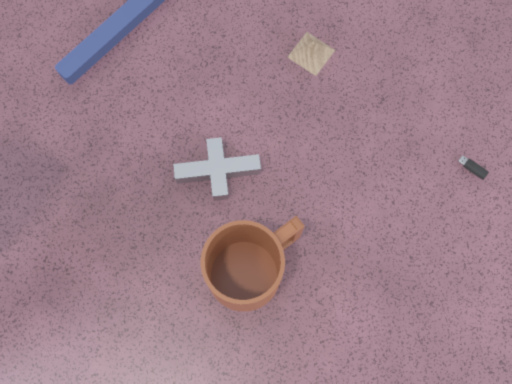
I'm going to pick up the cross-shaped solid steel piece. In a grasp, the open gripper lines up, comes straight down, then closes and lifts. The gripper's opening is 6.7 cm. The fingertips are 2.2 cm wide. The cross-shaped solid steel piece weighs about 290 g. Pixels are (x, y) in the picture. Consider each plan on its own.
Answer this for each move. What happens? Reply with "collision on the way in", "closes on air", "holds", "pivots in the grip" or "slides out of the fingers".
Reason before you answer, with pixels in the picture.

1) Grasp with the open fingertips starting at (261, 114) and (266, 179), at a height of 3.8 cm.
Way in: clear.
Between the pads: nothing. They close 1.9 cm short of it.
Answer: closes on air

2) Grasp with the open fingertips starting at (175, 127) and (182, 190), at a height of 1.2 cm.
Way in: clear.
The fingers overlap it by 0.7 cm from their tips.
Width at the pads: 1.8 cm
Once gripped, the pads press on it head-on.
Weight: about 290 g
Center of mass: (217, 169), 3.6 cm horizontally from the middle of where it's gripped
The pads can hold that.
Answer: holds

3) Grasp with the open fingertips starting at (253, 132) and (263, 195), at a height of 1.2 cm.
Way in: clear.
The fingers overlap it by 0.7 cm from their tips.
Width at the pads: 1.4 cm
Once gripped, the pads press on it head-on.
Weight: about 290 g
Center of mass: (217, 169), 3.8 cm horizontally from the middle of where it's gripped
The pads can hold that.
Answer: holds

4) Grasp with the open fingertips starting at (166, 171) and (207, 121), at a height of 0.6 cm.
Way in: clear.
The fingers overlap it by 1.3 cm from their tips.
They meet a corner or a slope.
That's too steep for friction to hold.
Answer: slides out of the fingers

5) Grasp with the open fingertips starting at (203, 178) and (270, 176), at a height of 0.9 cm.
Way in: a finger hits the cross-shaped solid steel piece at (202, 164).
Answer: collision on the way in

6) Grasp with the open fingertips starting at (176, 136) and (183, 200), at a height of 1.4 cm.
Way in: clear.
The fingers overlap it by 0.5 cm from their tips.
Width at the pads: 1.5 cm
Once gripped, the pads press on it head-on.
Weight: about 290 g
Center of mass: (217, 169), 3.5 cm horizontally from the middle of where it's gripped
The pads can hold that.
Answer: holds

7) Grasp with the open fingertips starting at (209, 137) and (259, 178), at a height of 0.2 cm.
Way in: clear.
The fingers overlap it by 1.7 cm from their tips.
Width at the pads: 6.0 cm
Once gripped, the pads press on it head-on.
Weight: about 290 g
Center of mass: (217, 169), 2.1 cm horizontally from the middle of where it's gripped
The pads can hold that.
Answer: holds
